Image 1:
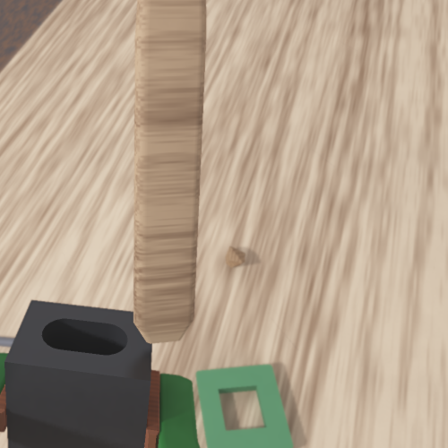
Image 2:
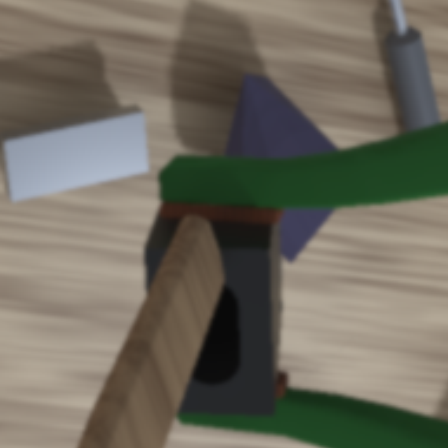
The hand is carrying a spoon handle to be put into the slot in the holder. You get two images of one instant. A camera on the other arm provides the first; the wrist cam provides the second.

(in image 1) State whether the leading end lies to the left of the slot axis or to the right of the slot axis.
right

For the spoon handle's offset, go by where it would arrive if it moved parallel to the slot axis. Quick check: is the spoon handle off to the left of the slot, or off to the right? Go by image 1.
It's off to the right.

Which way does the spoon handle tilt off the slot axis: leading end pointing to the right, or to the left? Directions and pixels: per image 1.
right

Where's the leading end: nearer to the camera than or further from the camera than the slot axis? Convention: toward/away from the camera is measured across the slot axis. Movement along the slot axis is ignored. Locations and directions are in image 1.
nearer

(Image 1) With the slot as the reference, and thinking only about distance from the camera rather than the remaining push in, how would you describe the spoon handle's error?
Closer to the camera than the target

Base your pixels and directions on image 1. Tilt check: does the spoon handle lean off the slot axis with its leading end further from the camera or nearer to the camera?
nearer

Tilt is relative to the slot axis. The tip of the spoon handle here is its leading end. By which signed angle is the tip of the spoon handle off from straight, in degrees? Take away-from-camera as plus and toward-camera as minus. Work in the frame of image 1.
-5°

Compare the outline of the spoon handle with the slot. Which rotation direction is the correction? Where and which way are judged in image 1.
Clockwise
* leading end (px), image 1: [163, 338]
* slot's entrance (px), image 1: [84, 336]
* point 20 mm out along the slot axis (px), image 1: [87, 241]
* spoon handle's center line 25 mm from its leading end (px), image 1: [166, 209]
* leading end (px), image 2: [207, 240]
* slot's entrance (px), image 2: [209, 332]
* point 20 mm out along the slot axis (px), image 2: [196, 397]
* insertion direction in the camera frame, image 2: [0.18, -0.22, 0.96]
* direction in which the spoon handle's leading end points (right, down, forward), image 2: [0.26, -0.28, 0.93]
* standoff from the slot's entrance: 1.8 mm
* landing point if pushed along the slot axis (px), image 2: [208, 236]
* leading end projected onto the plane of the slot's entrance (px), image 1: [162, 346]
